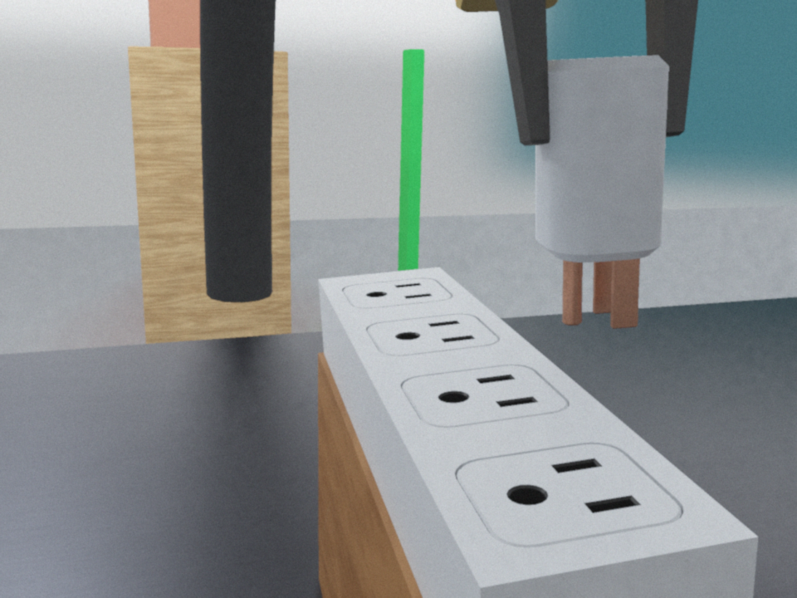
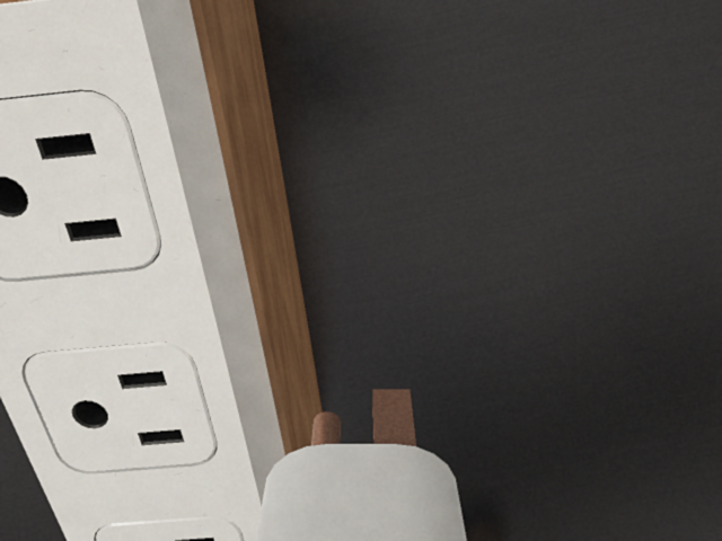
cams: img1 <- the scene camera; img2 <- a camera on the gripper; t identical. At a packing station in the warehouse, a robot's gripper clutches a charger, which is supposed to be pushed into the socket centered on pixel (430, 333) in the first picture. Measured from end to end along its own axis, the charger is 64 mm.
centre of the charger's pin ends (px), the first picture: x=594, y=321
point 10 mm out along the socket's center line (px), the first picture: x=429, y=294
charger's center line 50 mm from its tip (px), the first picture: x=598, y=118
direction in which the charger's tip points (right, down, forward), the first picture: [0.05, 0.96, 0.28]
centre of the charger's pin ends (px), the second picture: x=360, y=420
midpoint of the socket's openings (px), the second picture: x=123, y=411
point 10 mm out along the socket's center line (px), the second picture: x=101, y=453
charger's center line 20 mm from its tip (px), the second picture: x=360, y=512
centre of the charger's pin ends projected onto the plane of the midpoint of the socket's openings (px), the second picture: x=360, y=419
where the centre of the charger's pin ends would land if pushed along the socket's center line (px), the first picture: x=594, y=322

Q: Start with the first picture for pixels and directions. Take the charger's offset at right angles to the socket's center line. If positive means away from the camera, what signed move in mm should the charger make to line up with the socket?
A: -8.4 mm

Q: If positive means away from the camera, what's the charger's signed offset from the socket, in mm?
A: +8.4 mm

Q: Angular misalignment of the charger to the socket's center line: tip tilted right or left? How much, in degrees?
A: 0°

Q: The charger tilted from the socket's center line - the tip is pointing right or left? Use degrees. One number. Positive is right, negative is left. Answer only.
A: 0

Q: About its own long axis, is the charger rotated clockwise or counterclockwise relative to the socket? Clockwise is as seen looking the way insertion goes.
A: clockwise
